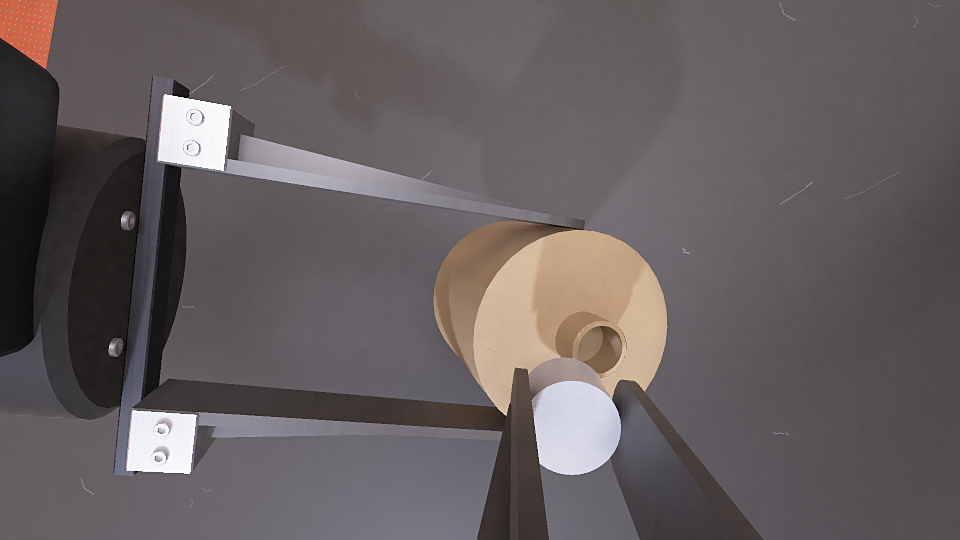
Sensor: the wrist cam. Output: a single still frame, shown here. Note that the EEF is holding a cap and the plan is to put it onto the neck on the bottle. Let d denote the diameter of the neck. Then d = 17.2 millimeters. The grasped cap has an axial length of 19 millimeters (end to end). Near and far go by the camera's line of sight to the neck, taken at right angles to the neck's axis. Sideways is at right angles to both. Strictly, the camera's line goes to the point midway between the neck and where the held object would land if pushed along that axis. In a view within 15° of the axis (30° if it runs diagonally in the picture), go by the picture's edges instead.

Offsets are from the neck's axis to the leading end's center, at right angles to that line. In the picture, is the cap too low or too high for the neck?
It's too low in the picture.

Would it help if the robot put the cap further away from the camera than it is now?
Yes

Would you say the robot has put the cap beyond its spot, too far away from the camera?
No

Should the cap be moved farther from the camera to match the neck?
Yes

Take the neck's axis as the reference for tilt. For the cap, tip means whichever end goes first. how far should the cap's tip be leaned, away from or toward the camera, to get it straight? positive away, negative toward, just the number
-15°

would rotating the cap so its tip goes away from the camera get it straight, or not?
no

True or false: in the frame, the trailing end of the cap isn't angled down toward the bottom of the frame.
False

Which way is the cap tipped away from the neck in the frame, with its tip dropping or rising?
rising

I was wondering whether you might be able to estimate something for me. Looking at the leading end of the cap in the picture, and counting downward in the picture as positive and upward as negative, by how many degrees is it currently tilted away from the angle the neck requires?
-10°
